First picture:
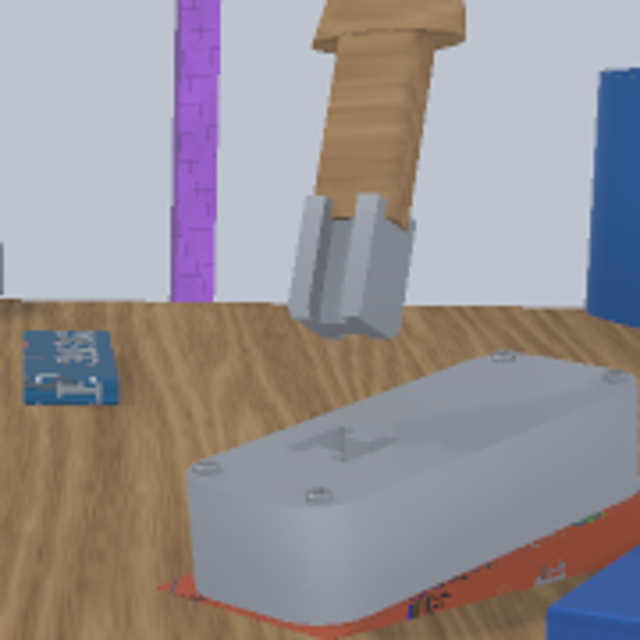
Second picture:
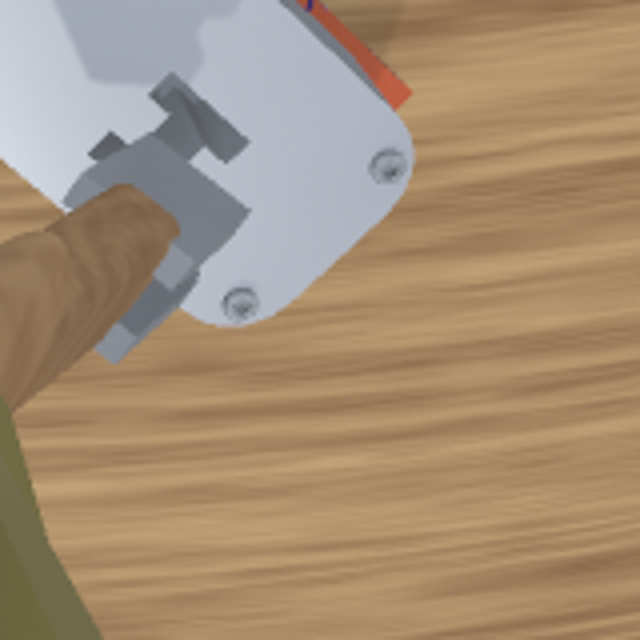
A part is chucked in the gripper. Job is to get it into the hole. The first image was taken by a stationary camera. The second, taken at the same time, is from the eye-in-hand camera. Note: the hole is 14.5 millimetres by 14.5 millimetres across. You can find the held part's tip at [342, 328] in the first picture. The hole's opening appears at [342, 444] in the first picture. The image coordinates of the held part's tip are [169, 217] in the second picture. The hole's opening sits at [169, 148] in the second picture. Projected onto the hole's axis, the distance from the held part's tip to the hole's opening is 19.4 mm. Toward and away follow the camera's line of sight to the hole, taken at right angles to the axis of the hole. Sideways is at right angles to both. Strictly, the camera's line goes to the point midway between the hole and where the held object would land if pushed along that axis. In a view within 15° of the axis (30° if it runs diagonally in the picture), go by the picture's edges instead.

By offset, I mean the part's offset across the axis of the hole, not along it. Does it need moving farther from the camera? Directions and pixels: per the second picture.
Yes.

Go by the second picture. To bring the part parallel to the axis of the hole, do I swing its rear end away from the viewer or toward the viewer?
away

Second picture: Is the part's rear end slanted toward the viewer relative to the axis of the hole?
yes

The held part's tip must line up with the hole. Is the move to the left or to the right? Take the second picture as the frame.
right

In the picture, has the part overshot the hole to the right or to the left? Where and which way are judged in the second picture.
It has overshot to the left.

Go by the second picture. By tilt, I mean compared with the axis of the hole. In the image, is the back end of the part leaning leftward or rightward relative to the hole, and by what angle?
Leftward, 22.4°

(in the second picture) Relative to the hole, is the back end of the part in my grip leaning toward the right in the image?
No

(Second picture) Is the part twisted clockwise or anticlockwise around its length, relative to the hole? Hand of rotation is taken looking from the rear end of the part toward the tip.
anticlockwise
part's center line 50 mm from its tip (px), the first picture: [385, 55]
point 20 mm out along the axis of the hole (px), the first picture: [336, 331]
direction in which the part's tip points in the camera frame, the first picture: [-0.17, 0.97, -0.19]
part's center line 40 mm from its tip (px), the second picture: [23, 324]
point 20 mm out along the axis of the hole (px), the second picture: [203, 226]
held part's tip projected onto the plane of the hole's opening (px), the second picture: [138, 141]
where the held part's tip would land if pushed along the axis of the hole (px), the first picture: [348, 436]
